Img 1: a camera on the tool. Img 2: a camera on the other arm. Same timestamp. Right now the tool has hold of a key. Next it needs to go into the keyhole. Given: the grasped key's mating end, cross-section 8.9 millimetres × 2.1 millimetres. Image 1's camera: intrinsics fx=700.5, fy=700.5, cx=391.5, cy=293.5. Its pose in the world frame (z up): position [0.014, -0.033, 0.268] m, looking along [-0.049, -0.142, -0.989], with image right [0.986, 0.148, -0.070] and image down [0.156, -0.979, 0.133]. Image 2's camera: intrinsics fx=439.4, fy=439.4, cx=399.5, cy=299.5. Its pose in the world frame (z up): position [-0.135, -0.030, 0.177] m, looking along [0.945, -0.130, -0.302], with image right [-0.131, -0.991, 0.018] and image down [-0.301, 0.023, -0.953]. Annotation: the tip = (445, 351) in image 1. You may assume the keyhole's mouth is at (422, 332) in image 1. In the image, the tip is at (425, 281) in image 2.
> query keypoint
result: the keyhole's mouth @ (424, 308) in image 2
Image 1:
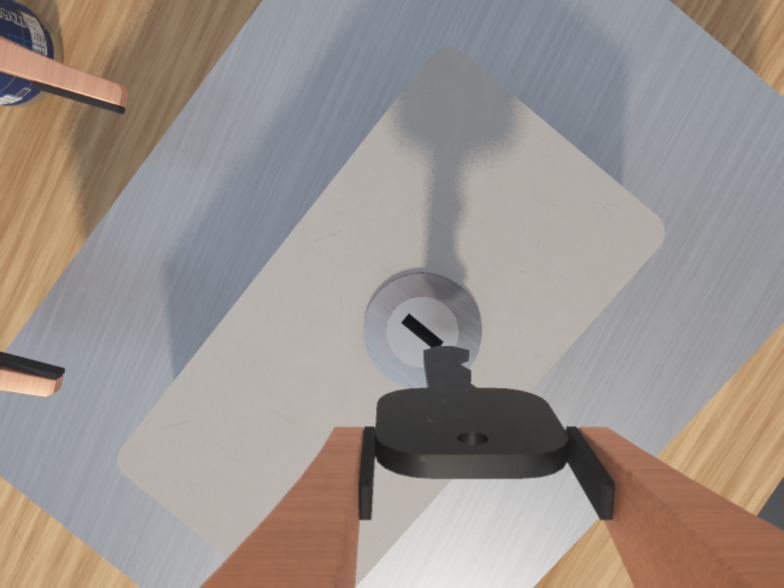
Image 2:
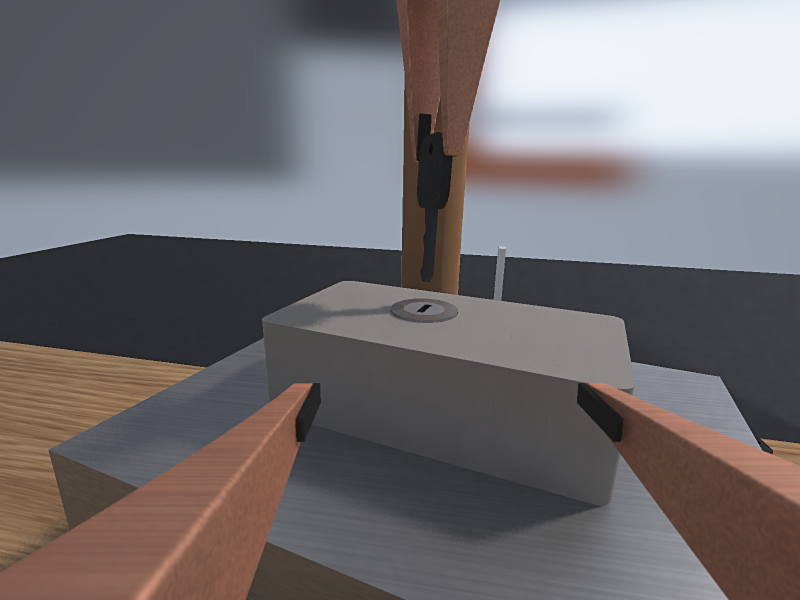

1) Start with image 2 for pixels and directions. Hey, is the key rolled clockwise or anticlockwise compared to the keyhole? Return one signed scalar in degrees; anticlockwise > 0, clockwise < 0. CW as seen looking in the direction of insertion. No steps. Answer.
39.1
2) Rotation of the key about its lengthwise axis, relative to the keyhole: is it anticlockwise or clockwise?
Anticlockwise
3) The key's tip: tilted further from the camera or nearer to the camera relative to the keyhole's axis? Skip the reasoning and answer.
Nearer
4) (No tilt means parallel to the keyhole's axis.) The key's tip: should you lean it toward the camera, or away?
away
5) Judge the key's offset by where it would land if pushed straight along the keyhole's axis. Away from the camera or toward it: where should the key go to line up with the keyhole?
Toward it
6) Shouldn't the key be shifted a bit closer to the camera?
Yes
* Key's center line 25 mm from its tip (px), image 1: (457, 394)
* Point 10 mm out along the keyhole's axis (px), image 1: (421, 342)
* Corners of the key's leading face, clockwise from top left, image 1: (438, 345), (452, 345), (452, 356), (438, 356)
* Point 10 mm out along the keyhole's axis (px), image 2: (425, 282)
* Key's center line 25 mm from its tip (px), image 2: (430, 212)
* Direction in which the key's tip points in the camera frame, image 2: [-0.06, 0.97, 0.22]
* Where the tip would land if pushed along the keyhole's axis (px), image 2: (425, 304)
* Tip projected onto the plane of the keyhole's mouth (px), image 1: (445, 341)
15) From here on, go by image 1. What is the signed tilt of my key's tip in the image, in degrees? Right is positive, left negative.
-4.0°
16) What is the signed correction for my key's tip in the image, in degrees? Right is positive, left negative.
4.0°
